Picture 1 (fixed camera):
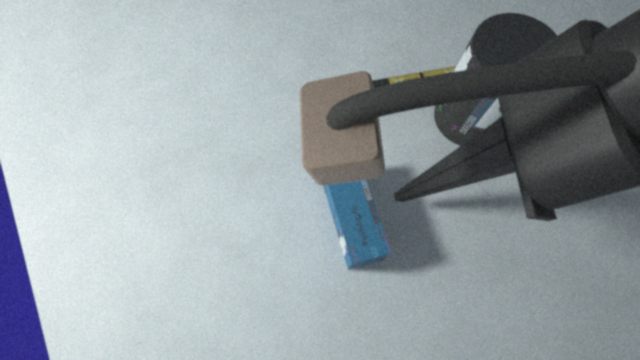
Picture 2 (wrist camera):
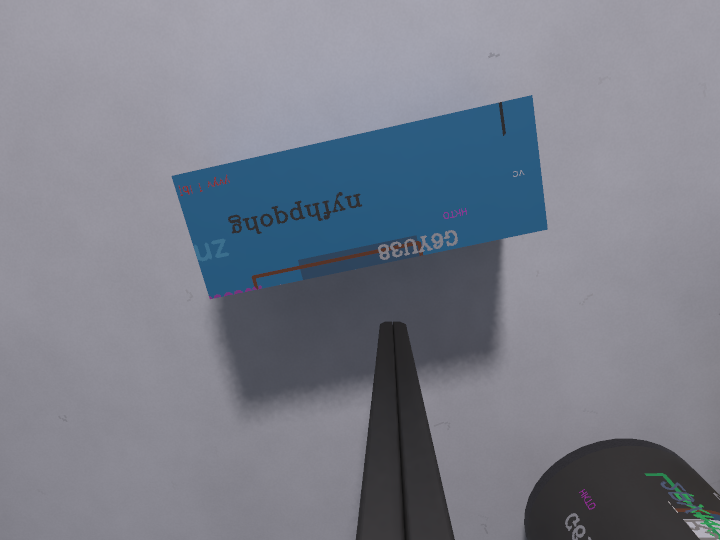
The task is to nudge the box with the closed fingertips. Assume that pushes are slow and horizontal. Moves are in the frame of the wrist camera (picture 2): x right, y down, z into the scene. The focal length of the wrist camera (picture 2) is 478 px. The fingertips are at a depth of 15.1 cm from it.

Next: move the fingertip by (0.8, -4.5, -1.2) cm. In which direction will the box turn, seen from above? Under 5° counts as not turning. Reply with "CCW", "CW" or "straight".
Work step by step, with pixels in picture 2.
The push goes from (392, 328) to (421, 177).
In picture 2, it goes mostly up.
The center of mass is at (362, 194).
The push's line passes right of the center of mass.
Pushing up, right of the center of mass, turns it counterclockwise.
Answer: CCW
